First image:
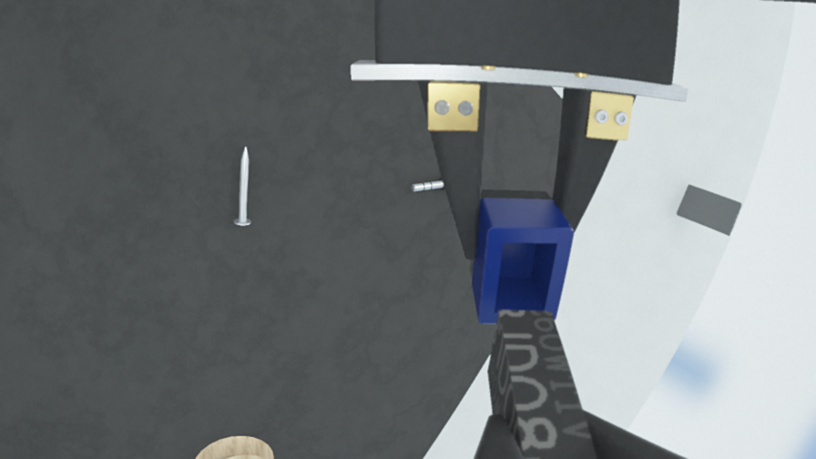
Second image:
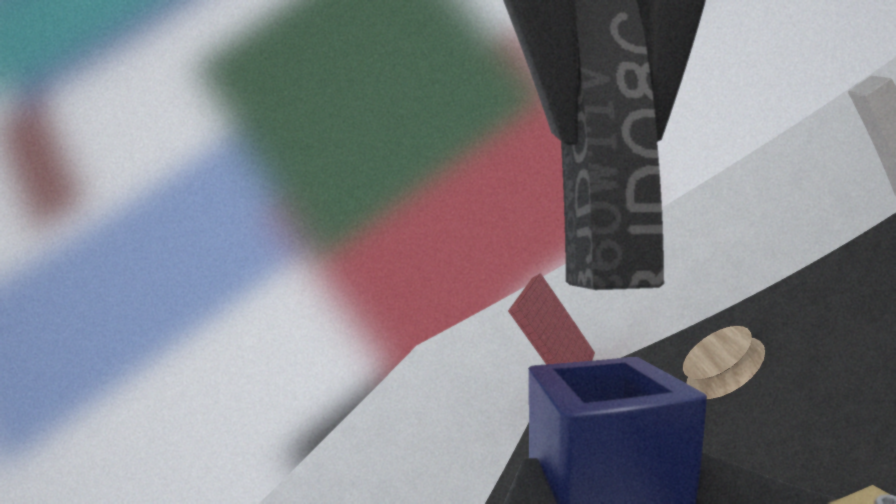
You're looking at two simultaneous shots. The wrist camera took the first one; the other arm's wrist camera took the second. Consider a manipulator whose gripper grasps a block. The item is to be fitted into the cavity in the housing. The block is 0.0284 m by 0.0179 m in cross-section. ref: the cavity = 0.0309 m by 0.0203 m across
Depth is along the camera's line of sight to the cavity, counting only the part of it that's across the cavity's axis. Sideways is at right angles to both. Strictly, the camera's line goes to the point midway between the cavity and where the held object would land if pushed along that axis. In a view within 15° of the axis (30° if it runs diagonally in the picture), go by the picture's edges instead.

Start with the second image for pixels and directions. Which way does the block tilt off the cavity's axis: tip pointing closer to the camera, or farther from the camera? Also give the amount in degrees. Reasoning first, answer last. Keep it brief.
Tip at (610, 286)
50 mm back along its center line: (601, 98)
If it were straight, that would be at (597, 97)
The difference has a component of 1.4 px farther from the camera
At about 1.11 px/mm, that's 1.4 / 1.11 = 1.3 mm
Its rear end leans asin(1.3 / 50) = 1° that way, so its tip points closer to the camera
Answer: Closer, 1°

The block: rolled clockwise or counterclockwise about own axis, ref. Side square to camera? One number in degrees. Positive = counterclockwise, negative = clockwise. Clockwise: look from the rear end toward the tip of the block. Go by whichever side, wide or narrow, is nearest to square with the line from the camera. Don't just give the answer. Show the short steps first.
Across its tip, its midline runs from (581, 287) to (639, 285)
Square to the camera, that would run from (580, 287) to (641, 286)
So it's rolled about 18° counterclockwise
Answer: 18

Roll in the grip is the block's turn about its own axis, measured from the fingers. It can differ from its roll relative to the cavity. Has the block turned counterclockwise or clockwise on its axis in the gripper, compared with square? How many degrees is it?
Clockwise, 1°

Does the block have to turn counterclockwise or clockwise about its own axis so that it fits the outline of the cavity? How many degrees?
Counterclockwise, 1°

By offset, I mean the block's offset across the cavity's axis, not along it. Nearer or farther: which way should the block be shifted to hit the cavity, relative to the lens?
Nearer

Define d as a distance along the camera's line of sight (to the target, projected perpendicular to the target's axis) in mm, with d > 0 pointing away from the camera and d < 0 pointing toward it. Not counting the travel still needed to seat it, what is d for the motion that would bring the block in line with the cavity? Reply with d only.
-12.9

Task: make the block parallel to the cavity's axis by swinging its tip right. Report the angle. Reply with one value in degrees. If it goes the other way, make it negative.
1

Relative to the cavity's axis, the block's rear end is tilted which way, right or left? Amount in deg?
Right, 1°
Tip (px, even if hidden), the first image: (517, 341)
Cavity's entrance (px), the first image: (525, 279)
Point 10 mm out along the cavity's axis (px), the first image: (530, 294)
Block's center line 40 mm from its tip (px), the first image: (536, 433)
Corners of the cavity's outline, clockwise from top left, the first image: (503, 242), (557, 243), (544, 312), (494, 312)
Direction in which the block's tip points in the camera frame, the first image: [0.05, -0.46, 0.89]
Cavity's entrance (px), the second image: (607, 379)
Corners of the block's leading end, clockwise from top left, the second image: (569, 285), (623, 283), (659, 287), (595, 290)
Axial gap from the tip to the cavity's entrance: 21.2 mm
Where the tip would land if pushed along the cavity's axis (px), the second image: (611, 366)
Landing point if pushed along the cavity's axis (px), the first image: (508, 305)

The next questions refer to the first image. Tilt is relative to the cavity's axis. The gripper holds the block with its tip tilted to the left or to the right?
The tip is tilted to the right.

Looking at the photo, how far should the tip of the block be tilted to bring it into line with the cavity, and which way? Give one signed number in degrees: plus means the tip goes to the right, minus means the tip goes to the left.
-2°
